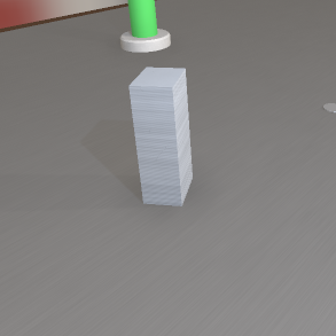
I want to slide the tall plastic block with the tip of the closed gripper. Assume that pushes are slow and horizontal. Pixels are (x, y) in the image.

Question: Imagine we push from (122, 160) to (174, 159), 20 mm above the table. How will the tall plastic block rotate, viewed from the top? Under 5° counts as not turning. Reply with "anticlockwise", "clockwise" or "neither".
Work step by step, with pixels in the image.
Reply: In the image, it goes mostly right.
The center of mass is at (164, 136). Projected to the push's height, it's at (167, 170).
The push's line passes above the center of mass.
Pushing right, above the center of mass, turns it clockwise.
Answer: clockwise
